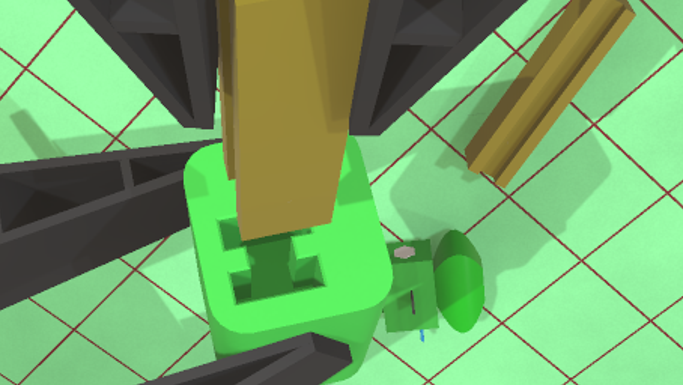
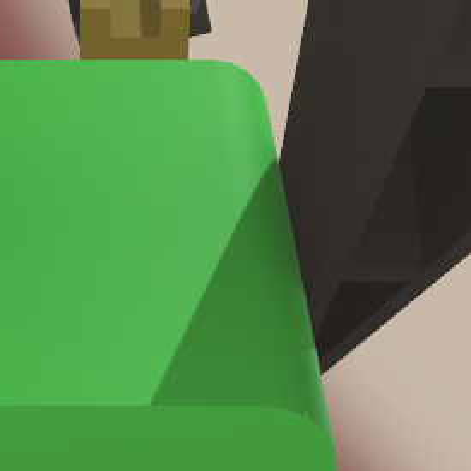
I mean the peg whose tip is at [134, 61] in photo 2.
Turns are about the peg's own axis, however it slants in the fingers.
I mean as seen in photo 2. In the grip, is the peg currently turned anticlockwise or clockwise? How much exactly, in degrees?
Clockwise, 15°
